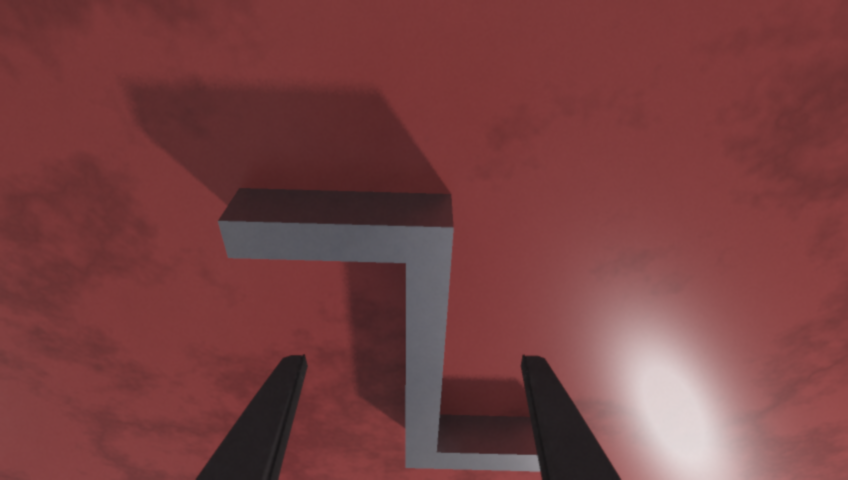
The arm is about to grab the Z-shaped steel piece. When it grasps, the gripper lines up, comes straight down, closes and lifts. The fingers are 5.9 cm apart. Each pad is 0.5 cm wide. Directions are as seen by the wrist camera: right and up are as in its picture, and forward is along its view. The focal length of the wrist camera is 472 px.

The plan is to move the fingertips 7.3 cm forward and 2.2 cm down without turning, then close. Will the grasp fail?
No.
